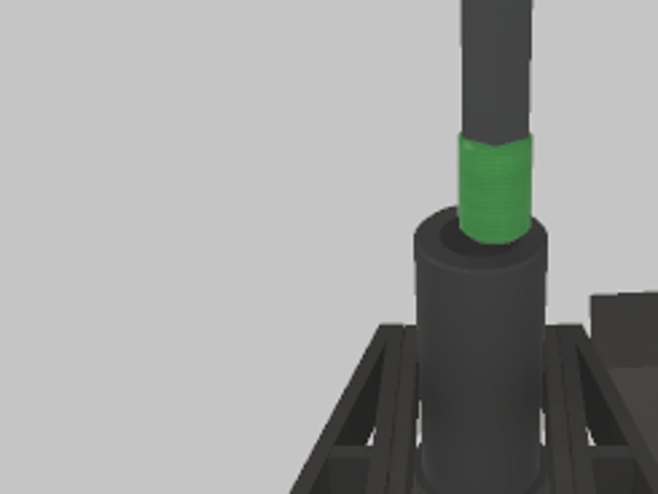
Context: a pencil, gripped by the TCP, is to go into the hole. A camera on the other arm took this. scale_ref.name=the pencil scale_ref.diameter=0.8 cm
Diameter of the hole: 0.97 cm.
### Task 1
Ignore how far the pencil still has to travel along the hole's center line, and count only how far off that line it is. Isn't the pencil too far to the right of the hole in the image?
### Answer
Yes

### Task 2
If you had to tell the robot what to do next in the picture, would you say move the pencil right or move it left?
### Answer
I'd say move it left.

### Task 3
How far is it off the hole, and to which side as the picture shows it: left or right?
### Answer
1.6 mm to the right

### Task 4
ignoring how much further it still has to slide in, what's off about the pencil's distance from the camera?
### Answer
it's too close

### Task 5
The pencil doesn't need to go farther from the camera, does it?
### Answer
Yes, it does.
